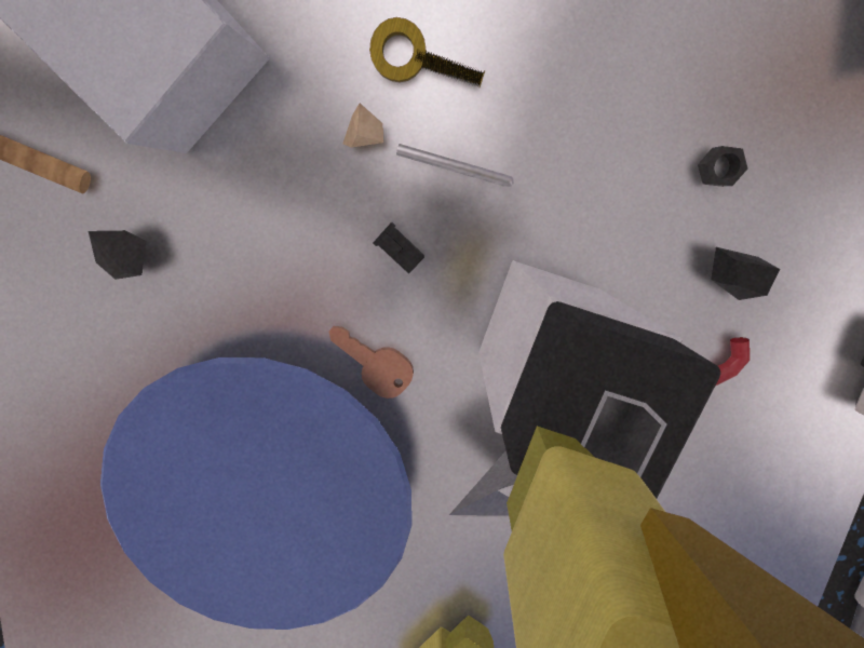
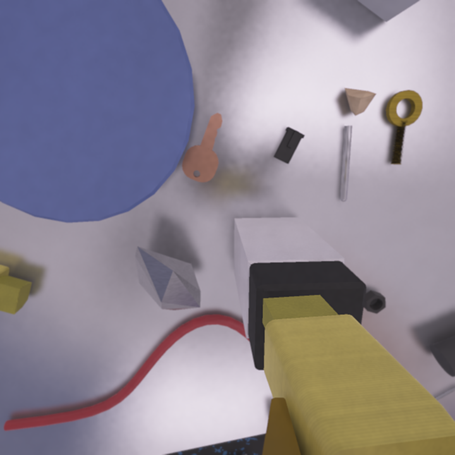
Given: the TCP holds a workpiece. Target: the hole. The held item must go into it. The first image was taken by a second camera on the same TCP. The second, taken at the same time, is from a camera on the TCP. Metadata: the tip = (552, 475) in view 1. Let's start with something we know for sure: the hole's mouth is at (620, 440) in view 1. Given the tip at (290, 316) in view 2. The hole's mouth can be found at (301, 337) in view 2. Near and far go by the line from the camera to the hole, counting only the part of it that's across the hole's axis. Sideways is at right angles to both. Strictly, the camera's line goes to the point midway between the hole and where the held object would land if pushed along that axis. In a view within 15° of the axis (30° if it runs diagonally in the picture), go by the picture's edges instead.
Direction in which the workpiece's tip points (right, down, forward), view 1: [0.06, -0.19, 0.98]
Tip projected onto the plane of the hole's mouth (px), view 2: (282, 299)
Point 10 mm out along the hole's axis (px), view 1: (638, 465)
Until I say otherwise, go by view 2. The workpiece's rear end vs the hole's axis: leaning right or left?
Right
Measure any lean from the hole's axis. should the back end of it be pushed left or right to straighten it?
left
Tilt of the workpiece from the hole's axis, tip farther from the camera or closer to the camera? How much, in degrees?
1.1° farther
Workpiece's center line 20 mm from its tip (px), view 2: (316, 357)
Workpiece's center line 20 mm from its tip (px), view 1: (576, 536)
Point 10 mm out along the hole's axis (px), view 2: (310, 356)
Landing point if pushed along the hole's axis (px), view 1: (542, 449)
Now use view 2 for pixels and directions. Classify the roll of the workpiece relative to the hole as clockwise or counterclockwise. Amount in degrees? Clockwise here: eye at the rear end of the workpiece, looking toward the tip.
0.0°
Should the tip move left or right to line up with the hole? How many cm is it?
0.02 cm right
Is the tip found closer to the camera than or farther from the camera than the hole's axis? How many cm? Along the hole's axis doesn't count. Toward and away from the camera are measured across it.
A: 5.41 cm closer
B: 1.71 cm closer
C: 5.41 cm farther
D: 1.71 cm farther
B
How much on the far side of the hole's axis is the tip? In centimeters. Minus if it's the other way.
-1.71
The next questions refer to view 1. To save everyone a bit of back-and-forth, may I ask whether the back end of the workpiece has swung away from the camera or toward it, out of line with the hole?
Toward
